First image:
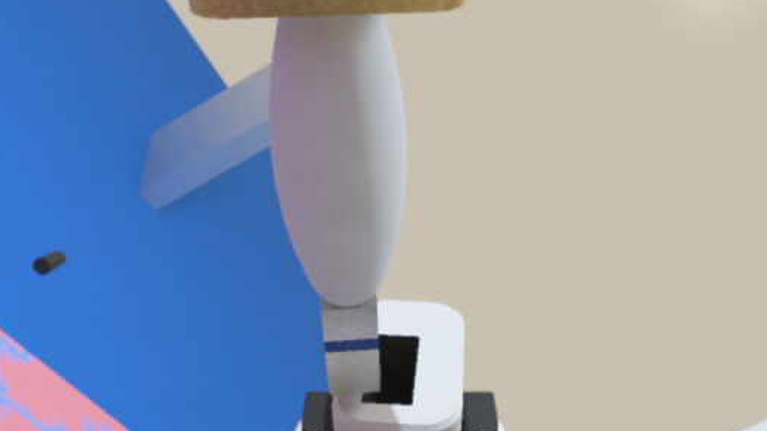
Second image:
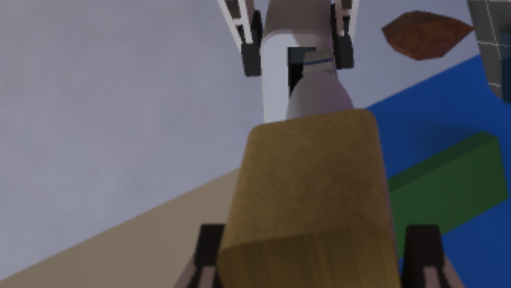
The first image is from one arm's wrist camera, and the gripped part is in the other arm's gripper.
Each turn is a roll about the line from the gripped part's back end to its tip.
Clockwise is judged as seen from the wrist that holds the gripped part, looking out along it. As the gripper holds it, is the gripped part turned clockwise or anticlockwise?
anticlockwise

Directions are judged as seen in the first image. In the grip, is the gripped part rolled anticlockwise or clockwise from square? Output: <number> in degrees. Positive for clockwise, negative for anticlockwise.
-11.2

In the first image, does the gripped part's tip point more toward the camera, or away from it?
away

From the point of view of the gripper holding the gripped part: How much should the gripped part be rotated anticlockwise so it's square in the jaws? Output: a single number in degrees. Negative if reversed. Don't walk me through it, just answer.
-11.2

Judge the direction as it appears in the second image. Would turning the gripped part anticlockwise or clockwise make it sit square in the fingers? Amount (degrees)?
11.2° clockwise
